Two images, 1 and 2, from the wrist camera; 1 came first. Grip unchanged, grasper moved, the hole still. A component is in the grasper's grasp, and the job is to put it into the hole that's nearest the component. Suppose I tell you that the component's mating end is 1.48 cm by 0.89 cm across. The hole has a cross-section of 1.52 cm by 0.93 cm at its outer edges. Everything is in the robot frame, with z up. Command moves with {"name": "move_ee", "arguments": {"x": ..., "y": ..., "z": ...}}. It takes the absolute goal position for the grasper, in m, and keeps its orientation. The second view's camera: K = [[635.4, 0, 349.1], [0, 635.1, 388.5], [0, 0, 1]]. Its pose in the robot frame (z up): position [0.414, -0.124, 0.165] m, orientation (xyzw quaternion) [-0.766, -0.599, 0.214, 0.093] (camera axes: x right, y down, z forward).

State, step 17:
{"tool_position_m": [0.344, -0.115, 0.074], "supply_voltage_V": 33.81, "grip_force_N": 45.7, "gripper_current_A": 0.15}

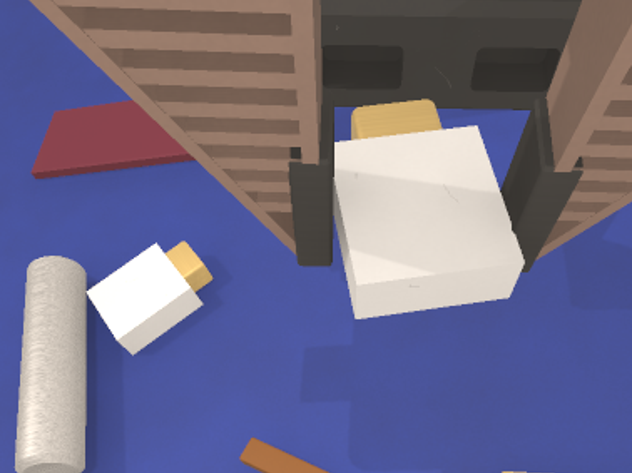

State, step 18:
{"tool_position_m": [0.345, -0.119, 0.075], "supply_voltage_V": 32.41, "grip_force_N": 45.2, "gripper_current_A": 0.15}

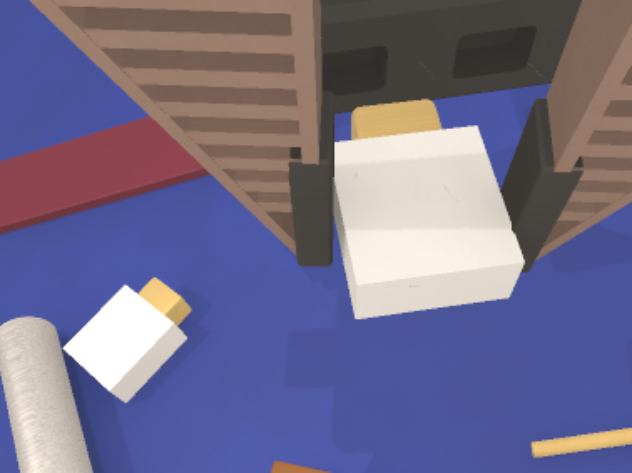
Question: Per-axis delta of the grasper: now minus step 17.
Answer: [0.001, -0.004, 0.001]
